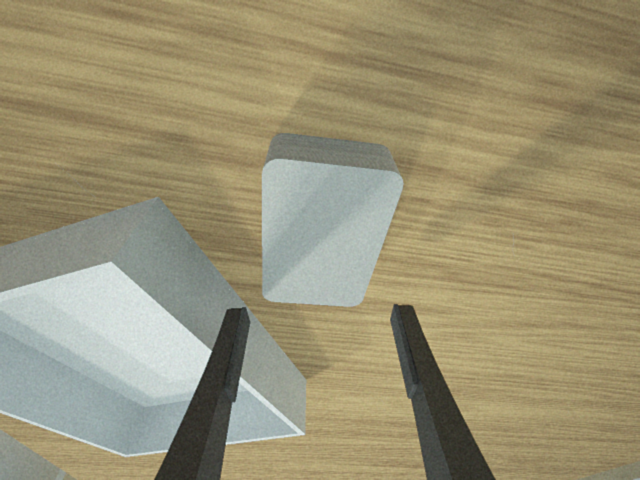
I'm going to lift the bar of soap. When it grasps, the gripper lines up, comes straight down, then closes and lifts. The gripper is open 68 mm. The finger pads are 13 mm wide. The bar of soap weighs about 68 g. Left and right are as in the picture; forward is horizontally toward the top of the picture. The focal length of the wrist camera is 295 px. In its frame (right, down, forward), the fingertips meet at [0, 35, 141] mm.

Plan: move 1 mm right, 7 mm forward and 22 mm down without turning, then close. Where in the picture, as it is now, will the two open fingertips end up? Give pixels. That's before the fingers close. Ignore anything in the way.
[255, 271] and [387, 268]

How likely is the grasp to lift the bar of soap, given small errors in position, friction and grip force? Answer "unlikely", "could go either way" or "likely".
likely

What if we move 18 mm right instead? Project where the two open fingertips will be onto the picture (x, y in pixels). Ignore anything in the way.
[285, 314] and [428, 311]

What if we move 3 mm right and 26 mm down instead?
[262, 273] and [388, 271]
